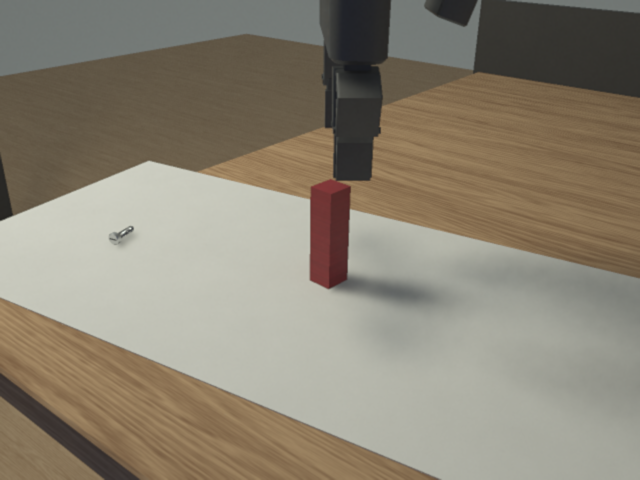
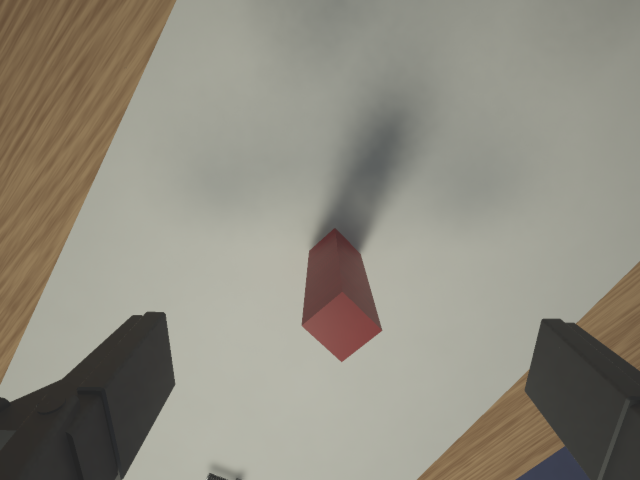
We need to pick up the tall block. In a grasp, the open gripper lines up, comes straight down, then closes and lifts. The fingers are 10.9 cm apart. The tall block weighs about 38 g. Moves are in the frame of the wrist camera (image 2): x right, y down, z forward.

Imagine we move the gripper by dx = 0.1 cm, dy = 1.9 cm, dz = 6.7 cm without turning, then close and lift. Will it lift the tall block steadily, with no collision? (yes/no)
no

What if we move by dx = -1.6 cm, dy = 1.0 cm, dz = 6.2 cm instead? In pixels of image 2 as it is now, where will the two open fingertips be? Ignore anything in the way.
(192, 329) and (421, 333)

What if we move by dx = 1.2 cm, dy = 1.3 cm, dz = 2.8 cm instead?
(232, 360) and (519, 365)

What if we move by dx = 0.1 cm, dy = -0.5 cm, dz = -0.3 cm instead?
(170, 337) and (542, 343)

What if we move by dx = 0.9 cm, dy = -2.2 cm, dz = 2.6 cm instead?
(224, 269) and (515, 274)
